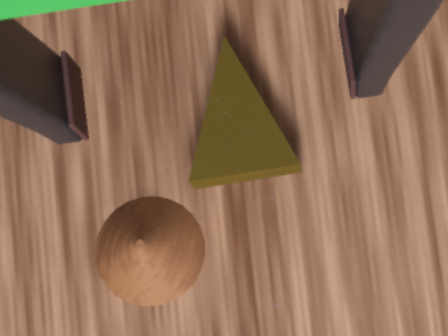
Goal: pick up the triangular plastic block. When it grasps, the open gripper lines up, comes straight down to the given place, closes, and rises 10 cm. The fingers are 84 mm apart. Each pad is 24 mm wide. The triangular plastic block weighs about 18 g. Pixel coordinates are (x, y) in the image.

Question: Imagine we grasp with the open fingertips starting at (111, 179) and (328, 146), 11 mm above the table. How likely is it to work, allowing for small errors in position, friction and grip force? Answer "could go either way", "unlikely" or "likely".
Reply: likely
